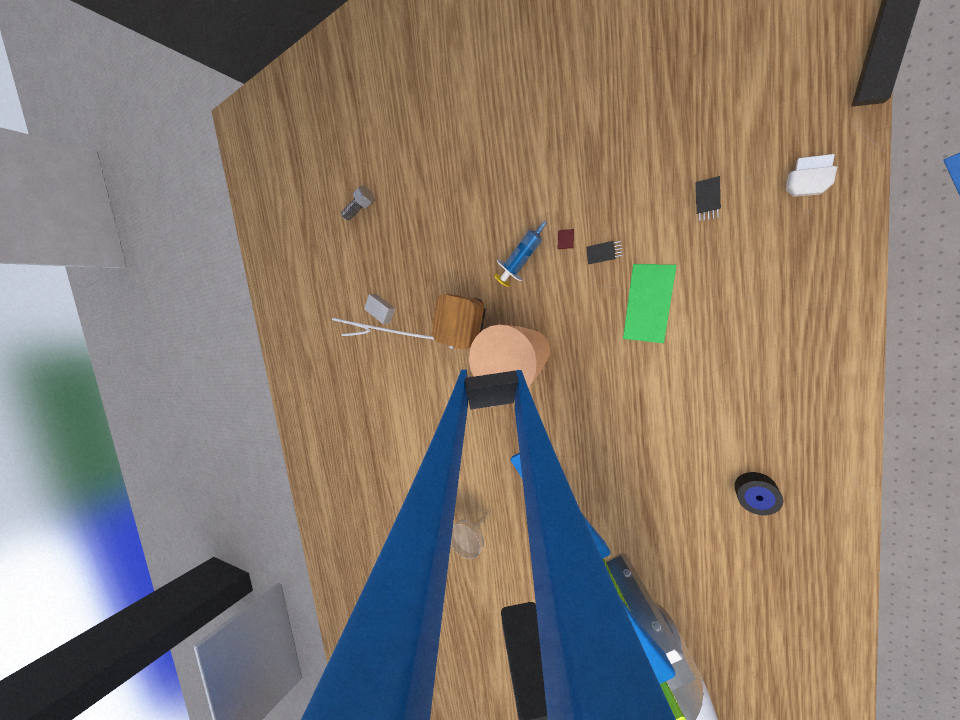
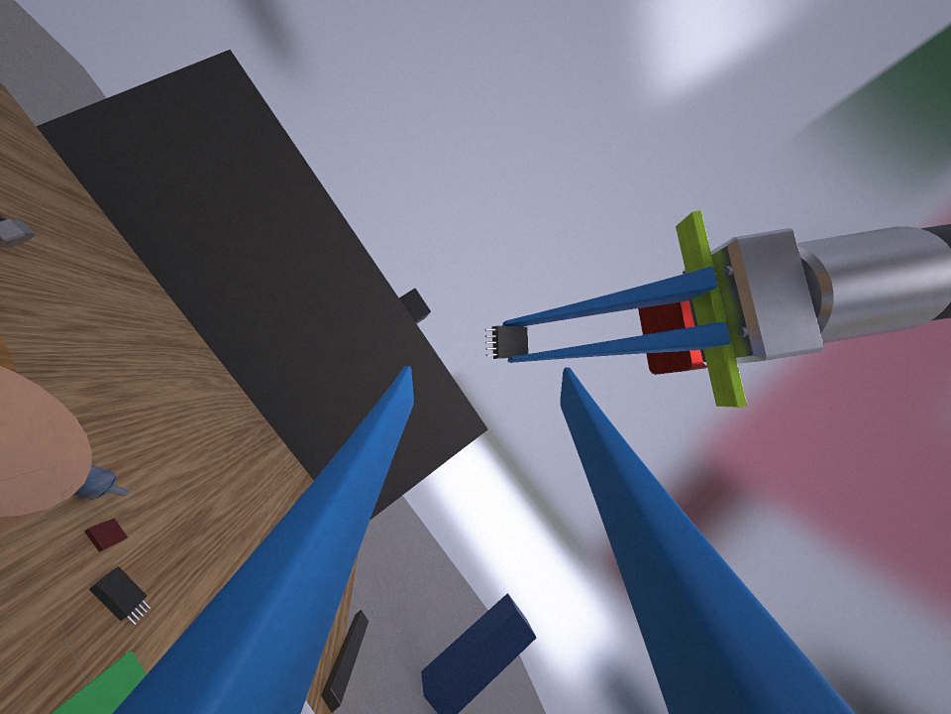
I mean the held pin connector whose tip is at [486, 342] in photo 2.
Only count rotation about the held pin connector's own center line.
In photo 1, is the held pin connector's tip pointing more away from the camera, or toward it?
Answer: away
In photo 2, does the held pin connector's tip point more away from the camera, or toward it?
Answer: toward
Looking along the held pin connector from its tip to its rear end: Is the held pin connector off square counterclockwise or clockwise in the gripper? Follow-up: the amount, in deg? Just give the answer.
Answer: 9.5 degrees clockwise
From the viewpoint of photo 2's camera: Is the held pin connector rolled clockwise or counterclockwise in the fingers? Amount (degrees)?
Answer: 9.5 degrees clockwise
